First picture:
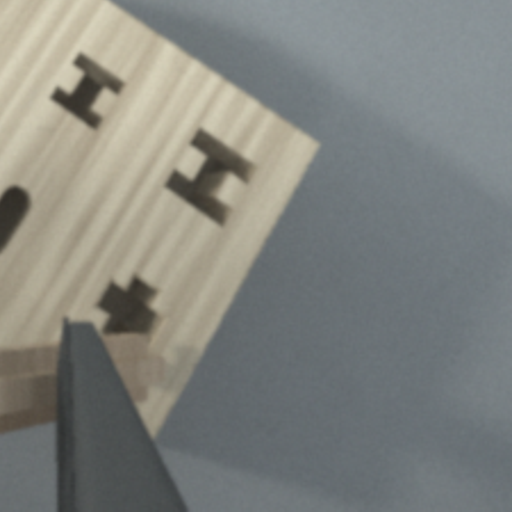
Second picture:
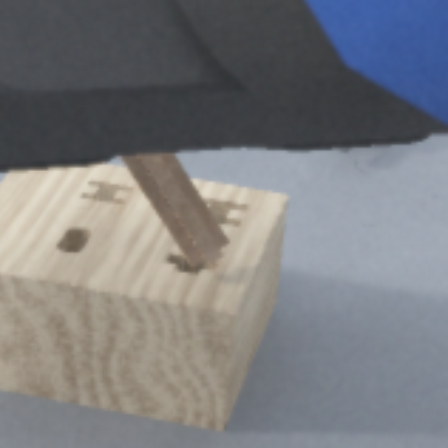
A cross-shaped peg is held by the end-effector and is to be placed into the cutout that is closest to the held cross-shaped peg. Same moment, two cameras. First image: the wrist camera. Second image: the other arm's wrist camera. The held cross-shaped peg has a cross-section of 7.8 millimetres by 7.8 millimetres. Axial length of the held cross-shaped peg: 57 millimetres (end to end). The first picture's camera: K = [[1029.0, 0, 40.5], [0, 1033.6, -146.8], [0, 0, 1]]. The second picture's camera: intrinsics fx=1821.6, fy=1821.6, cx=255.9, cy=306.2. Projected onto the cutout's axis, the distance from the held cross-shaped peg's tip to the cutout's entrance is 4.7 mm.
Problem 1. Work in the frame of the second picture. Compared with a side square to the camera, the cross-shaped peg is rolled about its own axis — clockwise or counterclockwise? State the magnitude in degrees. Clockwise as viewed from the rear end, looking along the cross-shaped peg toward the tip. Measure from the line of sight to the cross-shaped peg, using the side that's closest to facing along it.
Can't tell exactly from this view: probably between 13 degrees clockwise and 17 degrees counterclockwise. I'd look again from closer, or from another side.
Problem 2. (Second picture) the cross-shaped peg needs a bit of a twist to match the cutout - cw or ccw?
cw
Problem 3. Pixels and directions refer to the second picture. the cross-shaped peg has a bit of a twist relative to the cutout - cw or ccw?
ccw
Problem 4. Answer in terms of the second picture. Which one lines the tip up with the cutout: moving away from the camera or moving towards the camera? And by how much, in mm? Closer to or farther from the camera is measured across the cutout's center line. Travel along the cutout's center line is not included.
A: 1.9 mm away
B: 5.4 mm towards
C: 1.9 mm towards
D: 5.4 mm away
D
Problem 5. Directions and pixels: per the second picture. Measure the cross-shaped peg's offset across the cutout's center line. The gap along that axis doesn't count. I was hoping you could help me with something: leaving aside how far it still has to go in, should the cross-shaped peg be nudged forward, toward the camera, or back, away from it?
back
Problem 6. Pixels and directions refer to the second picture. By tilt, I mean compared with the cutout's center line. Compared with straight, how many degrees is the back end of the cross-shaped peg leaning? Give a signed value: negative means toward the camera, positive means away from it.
-11°
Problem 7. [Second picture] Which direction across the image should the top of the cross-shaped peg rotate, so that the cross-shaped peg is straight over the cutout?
Right
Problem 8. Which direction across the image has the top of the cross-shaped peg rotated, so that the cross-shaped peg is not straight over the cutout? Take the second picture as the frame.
Left
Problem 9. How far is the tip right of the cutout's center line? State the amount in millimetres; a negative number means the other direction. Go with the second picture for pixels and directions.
+2.7
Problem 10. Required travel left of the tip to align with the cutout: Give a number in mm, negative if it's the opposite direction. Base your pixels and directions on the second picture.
+2.7
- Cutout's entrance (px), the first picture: (130, 312)
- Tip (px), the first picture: (138, 366)
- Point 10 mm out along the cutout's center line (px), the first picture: (140, 321)
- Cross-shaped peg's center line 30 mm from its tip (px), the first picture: (19, 385)
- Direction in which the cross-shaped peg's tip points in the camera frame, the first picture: [0.51, 0.32, 0.80]
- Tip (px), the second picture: (208, 251)
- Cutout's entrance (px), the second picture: (192, 260)
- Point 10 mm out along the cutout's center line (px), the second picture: (197, 209)
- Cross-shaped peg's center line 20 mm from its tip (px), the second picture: (153, 165)
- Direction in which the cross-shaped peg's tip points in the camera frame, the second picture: [0.45, 0.70, 0.55]
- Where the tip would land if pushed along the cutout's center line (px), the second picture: (206, 276)
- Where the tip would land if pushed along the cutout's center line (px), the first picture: (133, 360)
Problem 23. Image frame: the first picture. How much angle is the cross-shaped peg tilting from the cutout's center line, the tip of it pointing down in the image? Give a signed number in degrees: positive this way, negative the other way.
+4
